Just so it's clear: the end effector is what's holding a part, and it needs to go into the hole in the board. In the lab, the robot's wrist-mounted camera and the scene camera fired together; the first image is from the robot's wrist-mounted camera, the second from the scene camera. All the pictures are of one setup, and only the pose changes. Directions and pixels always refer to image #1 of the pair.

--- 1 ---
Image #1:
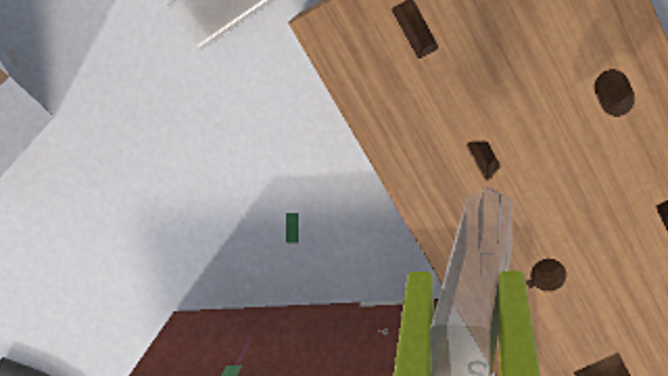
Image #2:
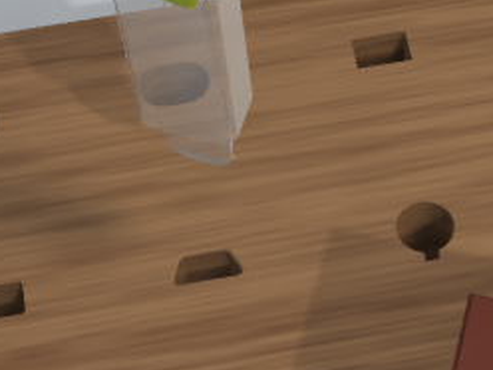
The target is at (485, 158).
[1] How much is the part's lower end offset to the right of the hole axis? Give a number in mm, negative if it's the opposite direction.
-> +2.6

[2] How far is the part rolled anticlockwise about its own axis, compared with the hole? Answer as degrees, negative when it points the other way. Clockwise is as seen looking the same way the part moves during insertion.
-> -28
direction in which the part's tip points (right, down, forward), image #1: [0.07, -0.44, 0.90]

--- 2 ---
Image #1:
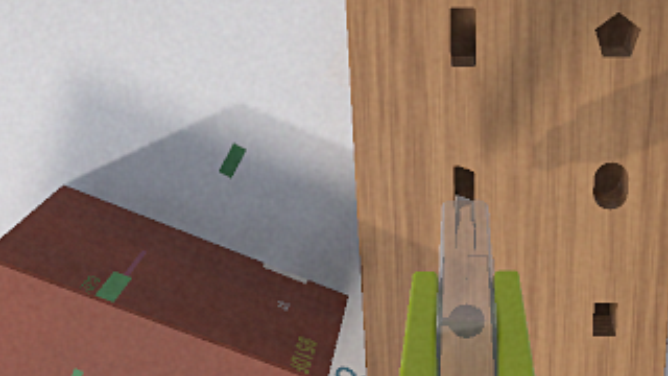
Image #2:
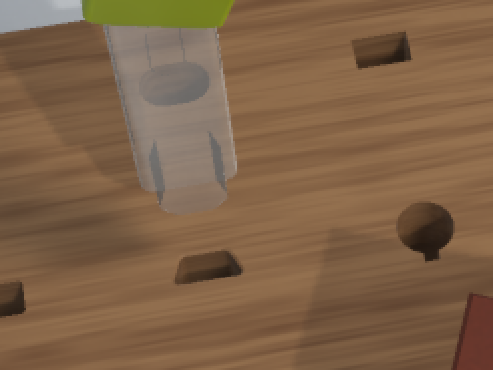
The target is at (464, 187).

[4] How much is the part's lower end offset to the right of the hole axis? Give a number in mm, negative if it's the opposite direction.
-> 0.0

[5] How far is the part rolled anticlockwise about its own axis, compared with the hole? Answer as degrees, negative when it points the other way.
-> 0
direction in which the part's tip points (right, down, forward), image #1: [-0.04, -0.40, 0.91]

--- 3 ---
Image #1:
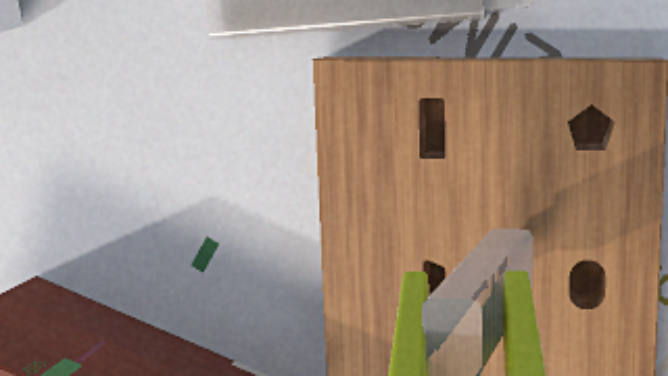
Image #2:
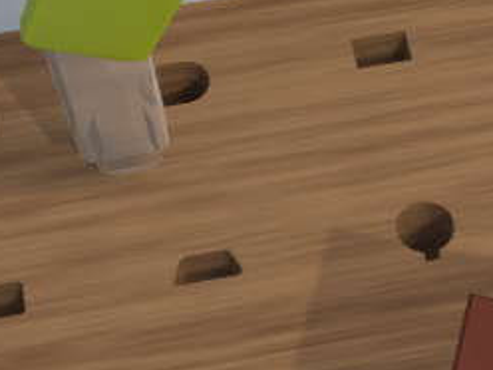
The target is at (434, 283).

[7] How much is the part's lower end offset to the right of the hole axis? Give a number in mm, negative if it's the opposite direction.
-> +17.4

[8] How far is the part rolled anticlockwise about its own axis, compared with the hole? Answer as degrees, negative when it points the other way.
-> 0
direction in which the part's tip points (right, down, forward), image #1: [0.16, -0.25, 0.95]
